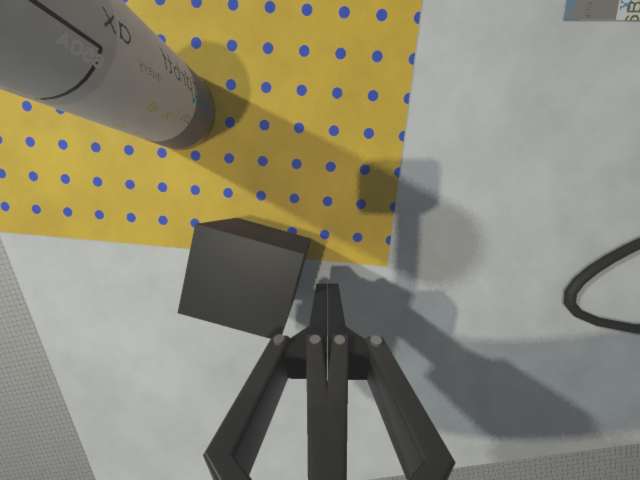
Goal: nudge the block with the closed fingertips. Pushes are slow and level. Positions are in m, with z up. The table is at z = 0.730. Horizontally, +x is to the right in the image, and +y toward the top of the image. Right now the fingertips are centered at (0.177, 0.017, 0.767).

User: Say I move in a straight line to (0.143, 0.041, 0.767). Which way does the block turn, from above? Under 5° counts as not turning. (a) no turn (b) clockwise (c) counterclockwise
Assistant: c

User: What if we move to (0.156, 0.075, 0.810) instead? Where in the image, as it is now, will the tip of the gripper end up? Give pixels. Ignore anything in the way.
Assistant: (274, 193)

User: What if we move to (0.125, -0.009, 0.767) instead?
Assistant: (243, 334)
